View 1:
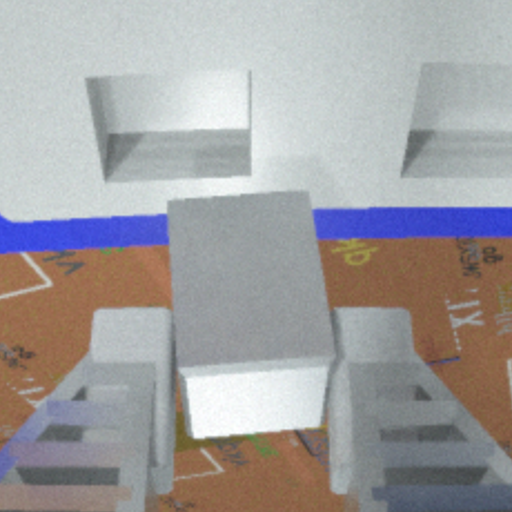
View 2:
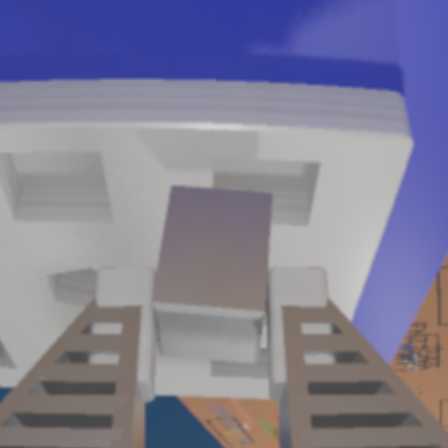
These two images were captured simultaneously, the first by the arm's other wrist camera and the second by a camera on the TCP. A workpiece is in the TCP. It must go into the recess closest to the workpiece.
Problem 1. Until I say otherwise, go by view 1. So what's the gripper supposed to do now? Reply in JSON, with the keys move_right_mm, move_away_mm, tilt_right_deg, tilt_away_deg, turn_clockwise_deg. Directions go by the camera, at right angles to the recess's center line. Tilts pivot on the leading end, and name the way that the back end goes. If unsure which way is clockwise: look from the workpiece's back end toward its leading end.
{"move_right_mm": -9.1, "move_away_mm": -8.0, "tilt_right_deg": -3, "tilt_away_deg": 0, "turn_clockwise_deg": 0}
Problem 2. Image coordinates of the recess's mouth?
(172, 129)
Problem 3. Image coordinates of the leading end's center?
(238, 232)
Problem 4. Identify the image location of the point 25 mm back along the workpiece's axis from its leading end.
(255, 386)
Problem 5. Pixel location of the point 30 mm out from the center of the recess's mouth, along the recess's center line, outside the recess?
(171, 302)
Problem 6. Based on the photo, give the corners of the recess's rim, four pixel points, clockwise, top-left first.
(84, 77), (250, 69), (251, 176), (104, 183)
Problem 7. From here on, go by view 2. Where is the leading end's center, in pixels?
(221, 216)
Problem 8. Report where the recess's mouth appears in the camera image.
(263, 193)
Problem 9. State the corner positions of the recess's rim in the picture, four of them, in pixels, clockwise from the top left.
(212, 157), (321, 162), (308, 226), (212, 222)
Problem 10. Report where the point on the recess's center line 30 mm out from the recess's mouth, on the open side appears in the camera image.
(263, 312)
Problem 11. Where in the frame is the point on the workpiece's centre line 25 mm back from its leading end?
(209, 325)
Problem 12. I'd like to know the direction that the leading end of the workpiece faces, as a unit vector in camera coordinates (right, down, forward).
[0.10, -0.87, 0.47]
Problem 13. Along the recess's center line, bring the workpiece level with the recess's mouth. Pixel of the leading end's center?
(223, 167)
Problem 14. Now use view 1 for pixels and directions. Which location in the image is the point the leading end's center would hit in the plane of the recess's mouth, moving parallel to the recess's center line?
(235, 164)
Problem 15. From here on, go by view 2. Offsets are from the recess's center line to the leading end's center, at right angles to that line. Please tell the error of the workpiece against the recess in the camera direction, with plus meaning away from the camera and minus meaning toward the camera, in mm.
-8.5 mm
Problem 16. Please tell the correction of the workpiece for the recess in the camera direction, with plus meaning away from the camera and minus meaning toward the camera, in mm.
+8.5 mm
